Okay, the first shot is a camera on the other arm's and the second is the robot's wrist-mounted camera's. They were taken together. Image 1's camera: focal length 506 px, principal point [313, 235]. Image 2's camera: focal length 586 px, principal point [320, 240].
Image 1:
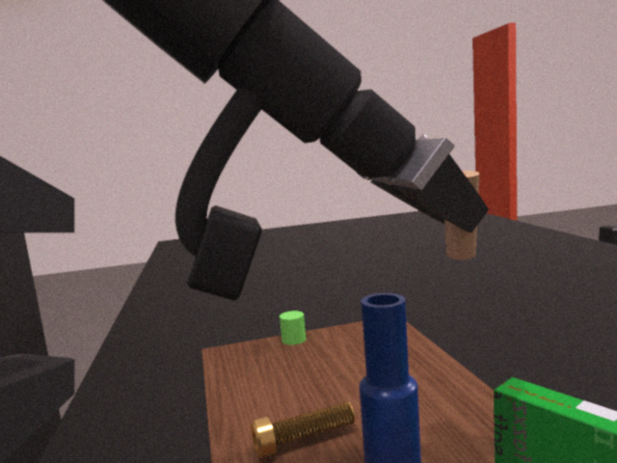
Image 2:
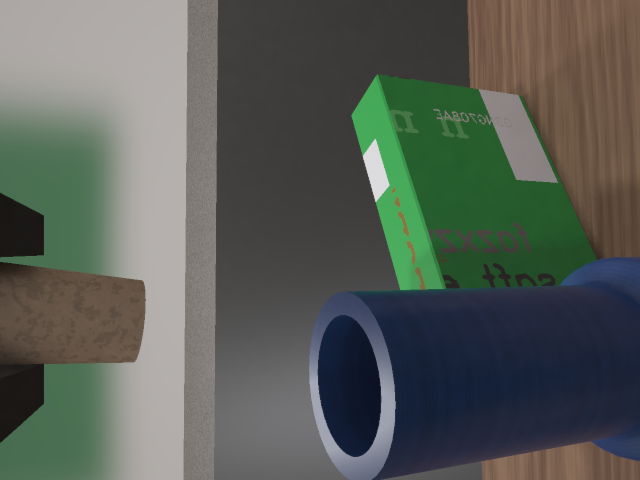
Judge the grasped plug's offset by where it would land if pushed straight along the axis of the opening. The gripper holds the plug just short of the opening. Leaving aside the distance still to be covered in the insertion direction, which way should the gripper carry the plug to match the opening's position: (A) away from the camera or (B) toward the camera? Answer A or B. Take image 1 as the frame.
B
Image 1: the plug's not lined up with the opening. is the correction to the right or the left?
to the left
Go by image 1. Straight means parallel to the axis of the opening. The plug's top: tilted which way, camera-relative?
Toward the camera.
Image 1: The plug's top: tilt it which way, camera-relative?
Away from the camera.
